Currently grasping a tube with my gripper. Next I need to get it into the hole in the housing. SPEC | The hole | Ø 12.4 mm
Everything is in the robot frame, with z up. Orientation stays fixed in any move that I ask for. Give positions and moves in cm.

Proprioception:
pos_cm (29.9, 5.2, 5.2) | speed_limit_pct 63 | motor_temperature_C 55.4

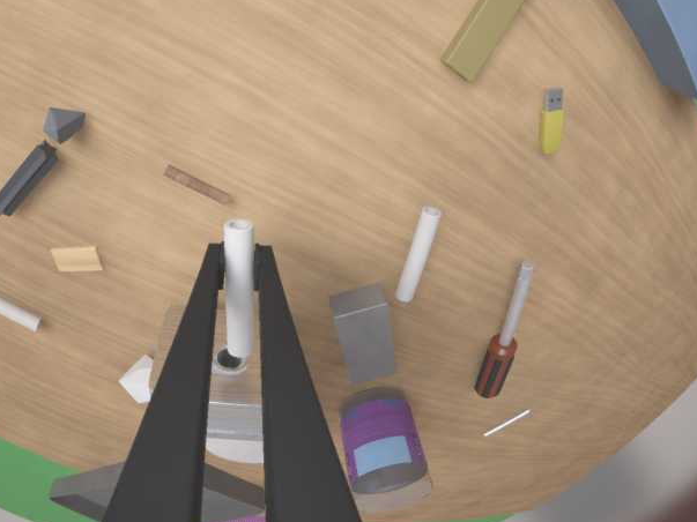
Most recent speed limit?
63%
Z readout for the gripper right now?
5.2 cm
